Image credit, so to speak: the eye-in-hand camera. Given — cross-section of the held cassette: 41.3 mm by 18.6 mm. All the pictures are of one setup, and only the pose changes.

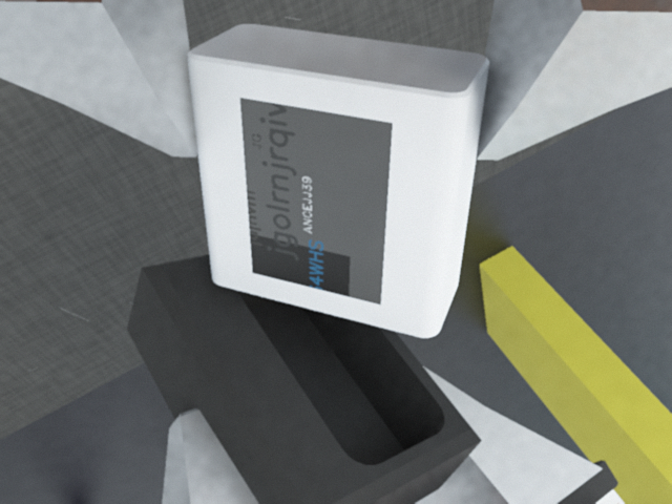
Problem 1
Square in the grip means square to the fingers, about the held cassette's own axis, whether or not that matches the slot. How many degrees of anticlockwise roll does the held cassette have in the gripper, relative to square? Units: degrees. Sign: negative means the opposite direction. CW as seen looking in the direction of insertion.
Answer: -22
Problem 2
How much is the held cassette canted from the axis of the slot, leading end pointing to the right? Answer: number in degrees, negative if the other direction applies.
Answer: 20
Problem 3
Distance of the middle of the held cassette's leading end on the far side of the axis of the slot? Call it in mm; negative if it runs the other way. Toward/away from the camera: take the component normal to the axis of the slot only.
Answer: 4.8
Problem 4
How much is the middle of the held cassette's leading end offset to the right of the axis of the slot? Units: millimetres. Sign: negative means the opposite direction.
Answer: -5.2
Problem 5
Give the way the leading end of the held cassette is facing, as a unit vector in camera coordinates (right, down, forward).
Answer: [-0.02, 0.83, 0.55]

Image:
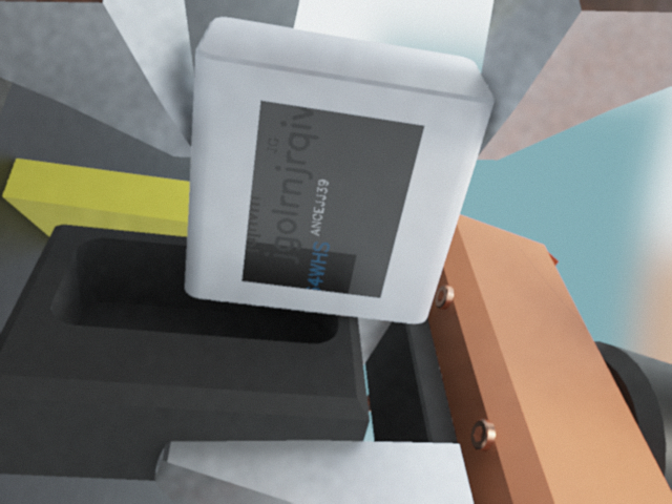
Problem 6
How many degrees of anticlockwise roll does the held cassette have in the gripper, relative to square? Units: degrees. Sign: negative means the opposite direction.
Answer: 0
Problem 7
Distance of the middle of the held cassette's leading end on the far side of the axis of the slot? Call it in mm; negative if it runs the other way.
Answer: 4.9
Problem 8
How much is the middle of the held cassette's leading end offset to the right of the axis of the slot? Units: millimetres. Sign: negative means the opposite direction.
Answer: 17.7
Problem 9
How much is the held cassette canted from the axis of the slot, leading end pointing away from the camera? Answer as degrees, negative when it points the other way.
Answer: -2
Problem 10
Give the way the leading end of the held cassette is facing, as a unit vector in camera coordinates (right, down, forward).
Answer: [-0.17, 0.82, 0.55]

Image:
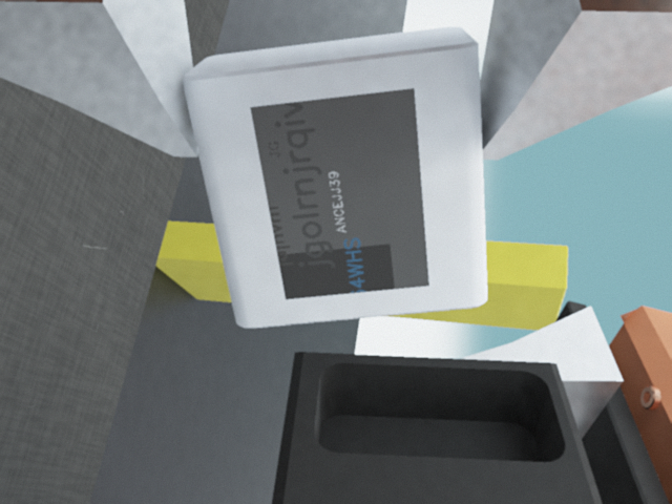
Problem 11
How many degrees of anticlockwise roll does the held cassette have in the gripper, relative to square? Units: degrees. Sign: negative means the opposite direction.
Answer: -3
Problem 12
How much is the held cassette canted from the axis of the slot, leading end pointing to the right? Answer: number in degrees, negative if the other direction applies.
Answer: 9
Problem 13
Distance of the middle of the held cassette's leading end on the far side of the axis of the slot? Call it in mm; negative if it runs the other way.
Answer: 1.6
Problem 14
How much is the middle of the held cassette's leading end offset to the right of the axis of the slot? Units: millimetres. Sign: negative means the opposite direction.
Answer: -15.5
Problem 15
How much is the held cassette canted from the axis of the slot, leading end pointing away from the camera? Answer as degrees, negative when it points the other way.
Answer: -7
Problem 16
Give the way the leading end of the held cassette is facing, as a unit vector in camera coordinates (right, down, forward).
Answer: [0.12, 0.90, 0.42]

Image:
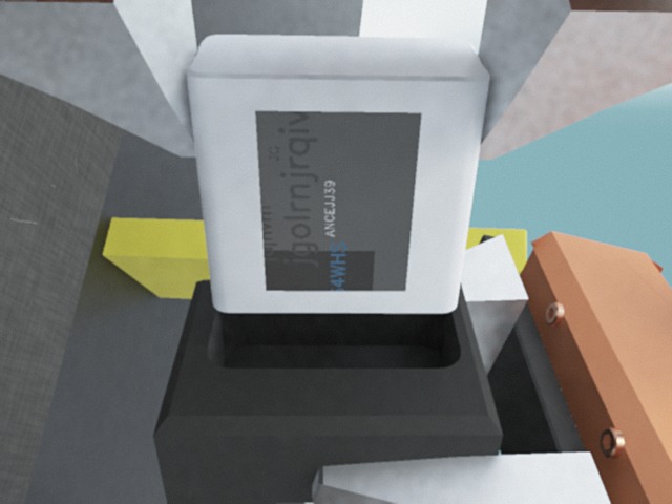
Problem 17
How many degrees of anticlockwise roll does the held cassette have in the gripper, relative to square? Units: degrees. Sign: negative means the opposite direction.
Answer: 0
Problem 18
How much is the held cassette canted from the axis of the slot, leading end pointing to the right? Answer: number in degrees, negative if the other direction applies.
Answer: 0
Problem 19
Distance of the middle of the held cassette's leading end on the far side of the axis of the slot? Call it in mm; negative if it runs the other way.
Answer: 0.0
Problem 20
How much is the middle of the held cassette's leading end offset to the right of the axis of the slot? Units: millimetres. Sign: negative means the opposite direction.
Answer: 0.0
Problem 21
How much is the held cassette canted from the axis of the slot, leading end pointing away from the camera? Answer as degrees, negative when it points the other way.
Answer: 0
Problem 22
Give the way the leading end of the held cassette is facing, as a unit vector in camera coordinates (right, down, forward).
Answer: [-0.02, 0.83, 0.55]

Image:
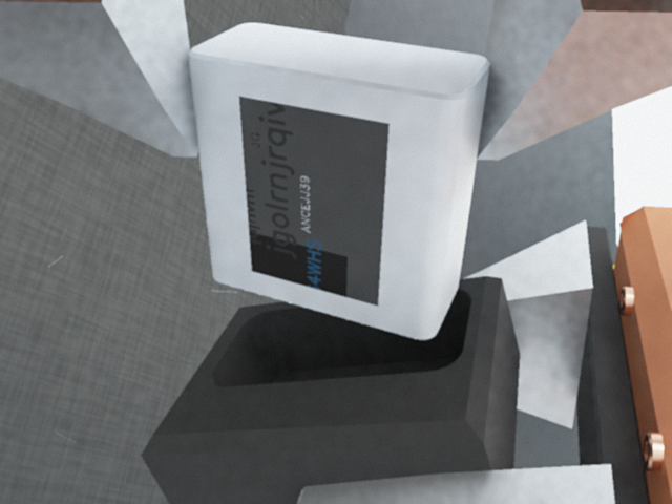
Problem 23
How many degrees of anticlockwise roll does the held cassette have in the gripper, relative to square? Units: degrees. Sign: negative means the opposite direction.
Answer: -24
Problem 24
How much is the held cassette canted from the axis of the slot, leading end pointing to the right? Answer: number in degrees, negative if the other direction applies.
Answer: -17
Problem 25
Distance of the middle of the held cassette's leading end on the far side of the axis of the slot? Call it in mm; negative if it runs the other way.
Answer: 6.3
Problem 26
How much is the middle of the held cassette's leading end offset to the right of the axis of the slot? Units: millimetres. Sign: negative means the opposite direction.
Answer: 2.7
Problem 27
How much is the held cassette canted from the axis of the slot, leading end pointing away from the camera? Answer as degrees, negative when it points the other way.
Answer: 12
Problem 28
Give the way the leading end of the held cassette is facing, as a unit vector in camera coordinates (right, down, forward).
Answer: [-0.02, 0.83, 0.55]

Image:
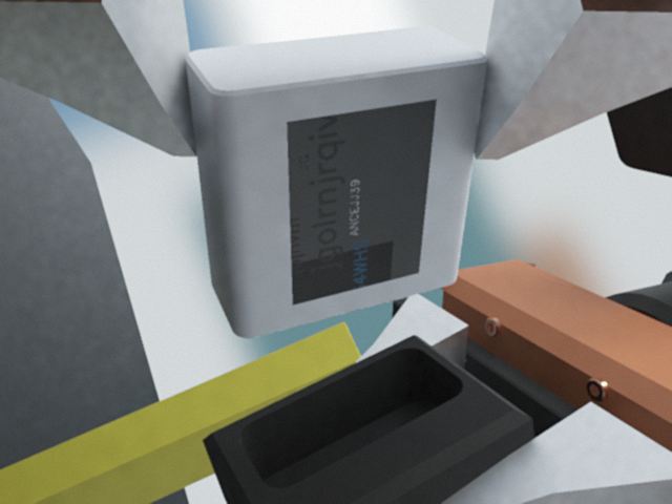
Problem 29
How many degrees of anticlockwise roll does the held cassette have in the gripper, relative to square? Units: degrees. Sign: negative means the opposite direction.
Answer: 23
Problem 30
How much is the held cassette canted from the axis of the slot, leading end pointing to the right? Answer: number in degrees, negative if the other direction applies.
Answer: -11
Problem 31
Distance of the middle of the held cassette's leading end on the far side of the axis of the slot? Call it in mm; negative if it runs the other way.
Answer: -6.1
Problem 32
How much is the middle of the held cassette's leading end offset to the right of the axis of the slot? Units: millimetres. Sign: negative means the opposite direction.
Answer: 2.8
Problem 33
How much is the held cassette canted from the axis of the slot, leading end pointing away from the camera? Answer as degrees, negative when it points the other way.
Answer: 11
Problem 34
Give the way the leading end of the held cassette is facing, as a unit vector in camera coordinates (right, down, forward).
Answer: [-0.02, 0.83, 0.55]

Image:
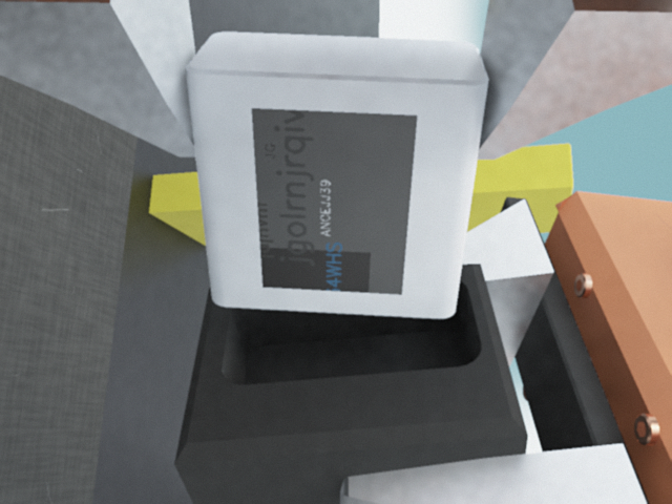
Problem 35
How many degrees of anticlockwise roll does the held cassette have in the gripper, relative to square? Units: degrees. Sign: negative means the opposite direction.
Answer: -5
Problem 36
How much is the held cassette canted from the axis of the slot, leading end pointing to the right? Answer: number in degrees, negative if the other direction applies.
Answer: -8
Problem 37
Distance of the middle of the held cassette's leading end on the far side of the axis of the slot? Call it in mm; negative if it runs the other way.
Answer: 3.8
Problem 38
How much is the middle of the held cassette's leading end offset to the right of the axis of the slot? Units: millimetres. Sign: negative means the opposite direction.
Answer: -1.2
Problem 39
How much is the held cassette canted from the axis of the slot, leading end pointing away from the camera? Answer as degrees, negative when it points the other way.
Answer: -5
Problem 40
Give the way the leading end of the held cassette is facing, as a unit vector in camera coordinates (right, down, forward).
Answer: [-0.02, 0.83, 0.55]

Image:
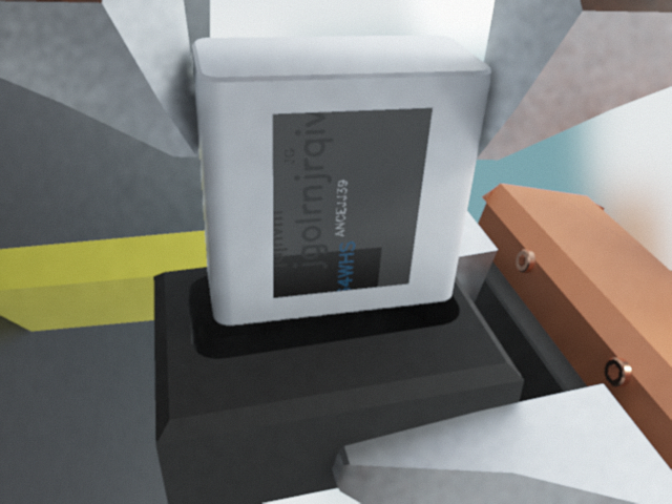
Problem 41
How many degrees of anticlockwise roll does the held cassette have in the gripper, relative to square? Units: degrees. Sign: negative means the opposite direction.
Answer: 13
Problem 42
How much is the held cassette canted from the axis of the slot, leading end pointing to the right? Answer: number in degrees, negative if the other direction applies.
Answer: -2
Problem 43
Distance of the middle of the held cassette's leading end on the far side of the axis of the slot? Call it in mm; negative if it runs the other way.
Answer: 3.5
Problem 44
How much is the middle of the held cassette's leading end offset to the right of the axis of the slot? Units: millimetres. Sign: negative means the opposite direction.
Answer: 1.1
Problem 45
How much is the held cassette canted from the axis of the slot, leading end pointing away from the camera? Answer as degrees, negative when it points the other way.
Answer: 0
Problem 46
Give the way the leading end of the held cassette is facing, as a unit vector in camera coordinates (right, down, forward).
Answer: [-0.06, 0.84, 0.54]
